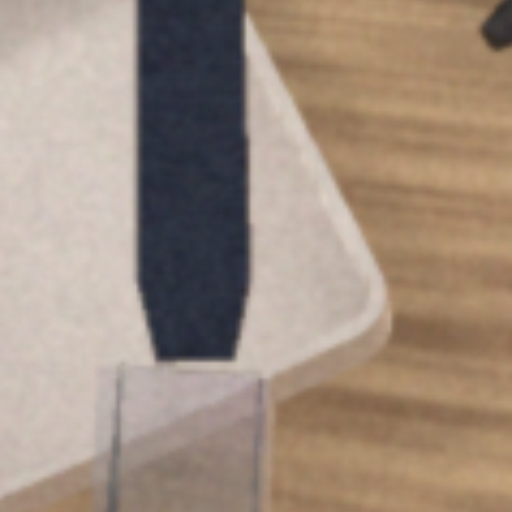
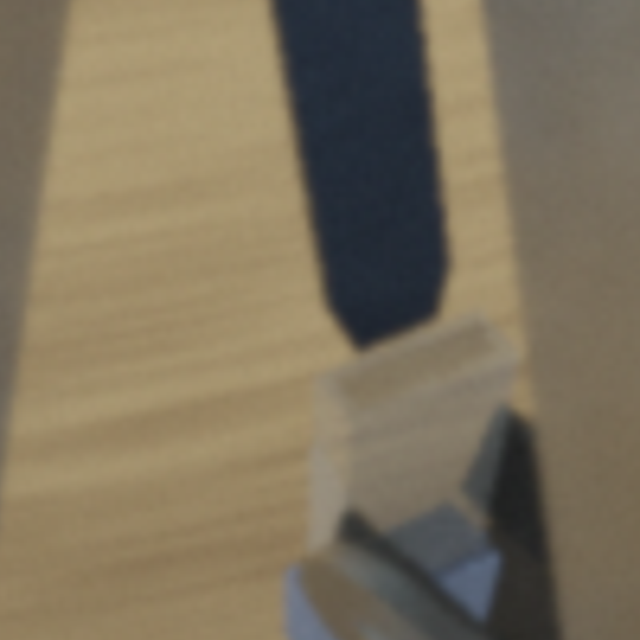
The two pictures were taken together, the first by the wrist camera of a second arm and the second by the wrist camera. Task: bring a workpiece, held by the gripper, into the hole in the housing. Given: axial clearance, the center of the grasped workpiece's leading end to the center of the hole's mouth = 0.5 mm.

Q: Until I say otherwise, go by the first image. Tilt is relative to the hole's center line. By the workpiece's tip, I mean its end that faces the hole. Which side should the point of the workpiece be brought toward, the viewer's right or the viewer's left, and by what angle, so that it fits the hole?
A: The viewer's left, 4°

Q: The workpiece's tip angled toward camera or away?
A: toward

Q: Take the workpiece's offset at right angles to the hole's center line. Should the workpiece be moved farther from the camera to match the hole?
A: No

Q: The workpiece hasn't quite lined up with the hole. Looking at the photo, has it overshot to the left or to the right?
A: It has overshot to the right.
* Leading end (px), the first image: (195, 362)
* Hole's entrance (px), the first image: (188, 370)
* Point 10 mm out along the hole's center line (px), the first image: (193, 265)
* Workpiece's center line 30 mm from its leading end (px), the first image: (190, 65)
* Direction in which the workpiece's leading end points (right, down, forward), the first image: [0.02, 0.98, -0.20]
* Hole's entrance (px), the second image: (418, 364)
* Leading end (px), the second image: (396, 336)
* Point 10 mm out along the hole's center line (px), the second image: (424, 306)
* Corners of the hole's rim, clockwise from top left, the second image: (334, 380), (475, 321), (499, 347), (357, 409)
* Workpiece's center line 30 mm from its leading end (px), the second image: (365, 126)
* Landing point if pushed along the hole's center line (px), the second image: (396, 339)
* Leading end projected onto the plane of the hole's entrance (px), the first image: (194, 367)
